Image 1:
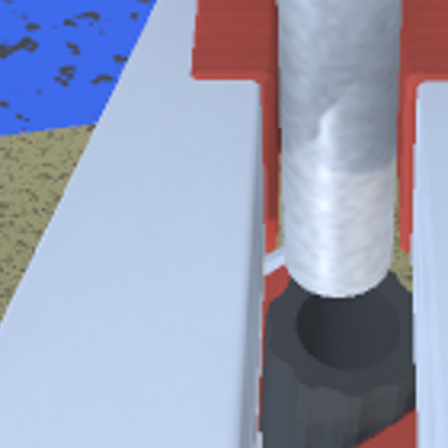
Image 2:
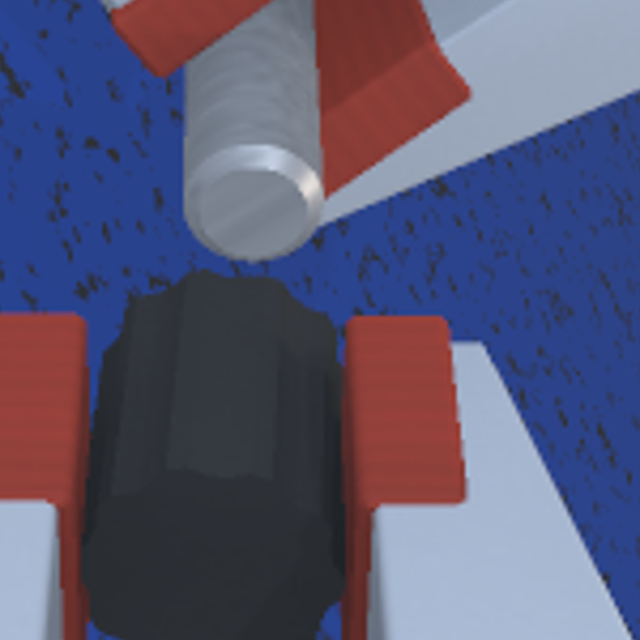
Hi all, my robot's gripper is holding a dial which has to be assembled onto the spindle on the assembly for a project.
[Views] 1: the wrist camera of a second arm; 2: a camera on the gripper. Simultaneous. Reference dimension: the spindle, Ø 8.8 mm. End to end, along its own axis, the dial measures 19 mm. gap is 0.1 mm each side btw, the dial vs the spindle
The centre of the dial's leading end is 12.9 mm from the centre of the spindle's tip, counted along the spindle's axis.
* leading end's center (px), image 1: [348, 325]
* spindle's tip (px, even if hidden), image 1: [338, 260]
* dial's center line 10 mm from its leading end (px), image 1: [340, 389]
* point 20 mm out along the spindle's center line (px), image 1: [337, 399]
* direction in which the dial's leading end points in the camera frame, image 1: [0.05, -0.71, -0.70]
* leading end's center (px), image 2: [225, 371]
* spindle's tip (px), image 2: [253, 213]
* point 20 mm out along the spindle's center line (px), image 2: [256, 413]
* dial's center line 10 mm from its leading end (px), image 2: [216, 475]
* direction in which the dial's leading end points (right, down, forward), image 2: [0.07, -0.56, 0.82]
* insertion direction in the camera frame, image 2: [0.03, -0.60, 0.80]
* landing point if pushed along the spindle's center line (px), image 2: [225, 245]
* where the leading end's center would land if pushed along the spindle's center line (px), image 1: [349, 232]
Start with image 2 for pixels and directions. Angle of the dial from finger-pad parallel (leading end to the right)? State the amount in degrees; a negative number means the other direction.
+3
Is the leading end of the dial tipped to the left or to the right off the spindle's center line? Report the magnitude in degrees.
right, 3°
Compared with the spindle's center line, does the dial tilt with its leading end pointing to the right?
yes
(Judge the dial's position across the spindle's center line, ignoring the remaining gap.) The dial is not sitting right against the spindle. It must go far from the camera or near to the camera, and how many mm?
Near to the camera, by 2.4 mm.
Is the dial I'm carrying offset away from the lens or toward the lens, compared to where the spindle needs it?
It's offset away from the lens.
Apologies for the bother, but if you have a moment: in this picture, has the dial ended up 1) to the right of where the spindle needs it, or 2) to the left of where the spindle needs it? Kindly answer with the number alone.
2
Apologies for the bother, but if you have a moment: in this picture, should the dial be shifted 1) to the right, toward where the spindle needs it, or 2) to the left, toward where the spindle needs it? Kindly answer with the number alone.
1
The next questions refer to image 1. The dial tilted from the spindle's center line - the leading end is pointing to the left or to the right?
right
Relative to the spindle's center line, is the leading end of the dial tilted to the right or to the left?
right
